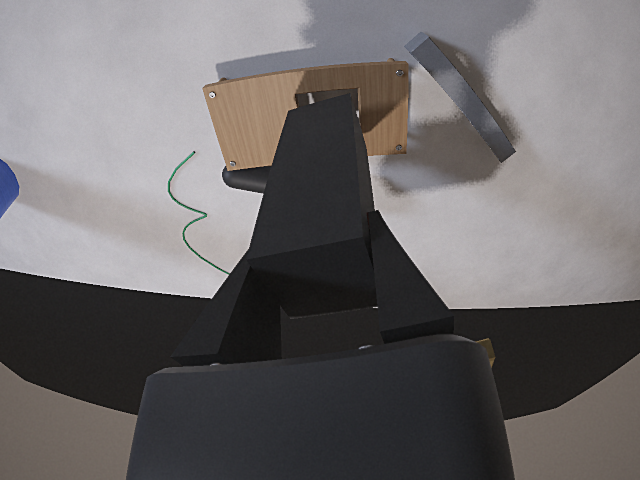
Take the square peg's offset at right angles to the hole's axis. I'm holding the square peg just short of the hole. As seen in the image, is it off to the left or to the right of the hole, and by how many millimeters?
To the left, 1 mm
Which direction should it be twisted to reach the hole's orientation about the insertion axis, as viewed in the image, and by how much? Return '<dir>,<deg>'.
clockwise,12
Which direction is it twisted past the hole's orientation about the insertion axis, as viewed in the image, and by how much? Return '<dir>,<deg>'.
counterclockwise,12
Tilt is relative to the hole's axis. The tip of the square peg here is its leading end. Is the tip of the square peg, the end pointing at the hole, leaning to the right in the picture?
Yes
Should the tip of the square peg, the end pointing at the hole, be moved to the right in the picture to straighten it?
No
